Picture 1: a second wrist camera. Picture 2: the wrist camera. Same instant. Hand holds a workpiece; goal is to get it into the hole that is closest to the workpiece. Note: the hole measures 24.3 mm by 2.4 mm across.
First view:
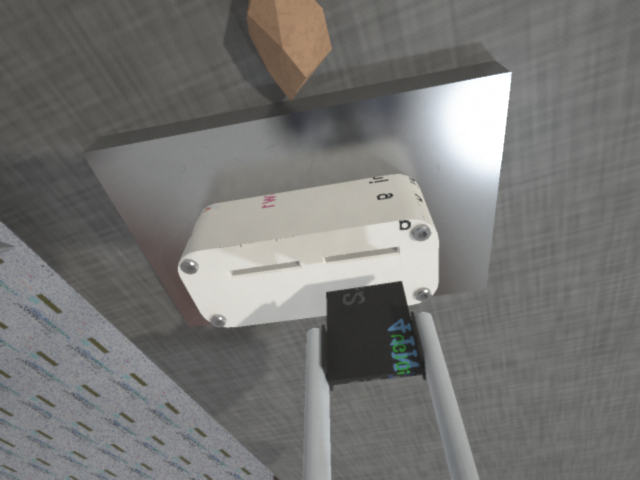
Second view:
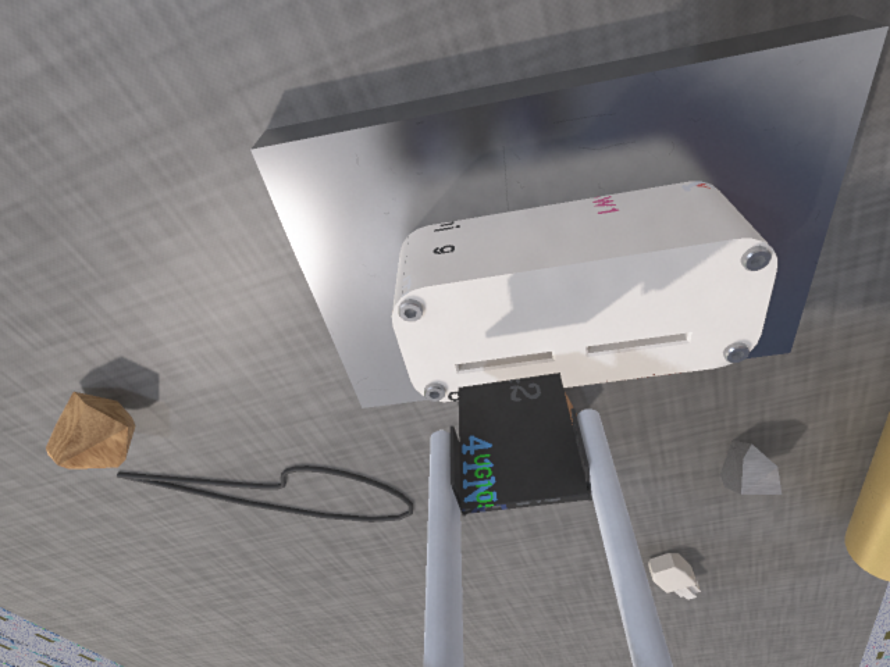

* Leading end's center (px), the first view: (364, 288)
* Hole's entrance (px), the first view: (361, 256)
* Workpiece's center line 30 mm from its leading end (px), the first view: (374, 371)
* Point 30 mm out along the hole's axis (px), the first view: (370, 327)
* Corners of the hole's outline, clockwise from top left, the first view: (324, 258), (397, 248), (398, 253), (325, 263)
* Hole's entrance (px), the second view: (505, 362)
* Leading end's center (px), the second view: (509, 382)
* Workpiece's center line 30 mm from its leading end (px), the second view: (523, 495)
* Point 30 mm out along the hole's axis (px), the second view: (517, 460)
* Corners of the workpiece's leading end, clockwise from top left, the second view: (458, 386), (559, 371), (560, 378), (459, 392)
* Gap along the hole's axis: 11.0 mm
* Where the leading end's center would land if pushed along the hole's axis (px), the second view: (505, 351)
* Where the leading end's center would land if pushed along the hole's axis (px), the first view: (361, 265)

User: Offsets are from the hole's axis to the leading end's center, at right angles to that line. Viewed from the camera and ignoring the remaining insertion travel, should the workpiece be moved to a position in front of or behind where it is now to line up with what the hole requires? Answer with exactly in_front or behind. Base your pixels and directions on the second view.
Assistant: behind

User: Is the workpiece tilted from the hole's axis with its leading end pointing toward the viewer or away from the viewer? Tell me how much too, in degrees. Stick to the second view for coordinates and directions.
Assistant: 0 deg
